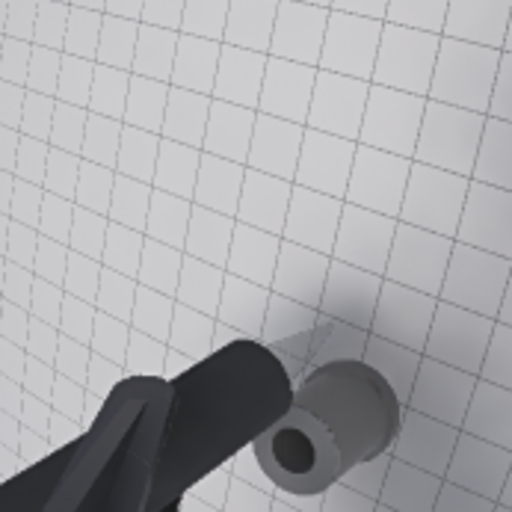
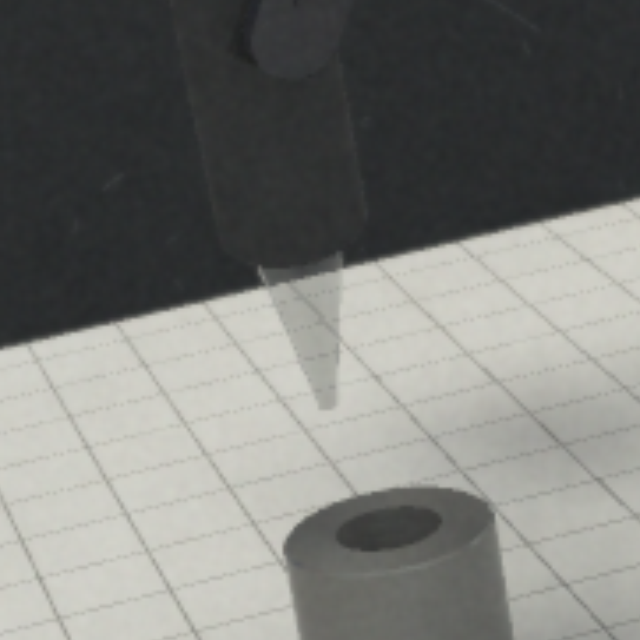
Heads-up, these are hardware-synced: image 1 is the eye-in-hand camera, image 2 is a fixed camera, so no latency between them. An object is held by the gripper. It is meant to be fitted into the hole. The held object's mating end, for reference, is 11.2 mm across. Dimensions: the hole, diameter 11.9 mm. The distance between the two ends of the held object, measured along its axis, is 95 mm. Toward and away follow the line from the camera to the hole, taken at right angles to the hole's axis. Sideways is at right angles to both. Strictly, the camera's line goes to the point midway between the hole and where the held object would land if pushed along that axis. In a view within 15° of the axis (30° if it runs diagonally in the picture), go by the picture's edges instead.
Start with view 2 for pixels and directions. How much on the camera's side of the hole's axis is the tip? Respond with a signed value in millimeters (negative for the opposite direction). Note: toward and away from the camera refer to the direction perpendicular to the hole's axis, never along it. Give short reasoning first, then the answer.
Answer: View 2: tip at (328, 405), hole at (388, 528)
View 1: tip at (330, 326), hole at (293, 451)
Let g be the gap along the axis, d the offset away from view 2's camera, and s the offset to the right in view 2
s ≈ -4.4 mm
In view 2 it looks 15.7 mm out along the axis: 0.92 g + 0.38 d = 15.7
In view 1 it looks -21.6 mm out along the axis: 0.63 g - 0.72 d - 0.28 s = -21.6
Solving: g = 2.9 mm, d = 34.3 mm
Answer: -34.3

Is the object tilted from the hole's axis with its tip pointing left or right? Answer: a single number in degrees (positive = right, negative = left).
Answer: 1

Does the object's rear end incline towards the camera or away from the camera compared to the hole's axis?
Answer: Towards
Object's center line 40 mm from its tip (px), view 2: (271, 113)
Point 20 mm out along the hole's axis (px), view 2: (359, 359)
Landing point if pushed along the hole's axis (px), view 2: (331, 426)
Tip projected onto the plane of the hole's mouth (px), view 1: (336, 323)
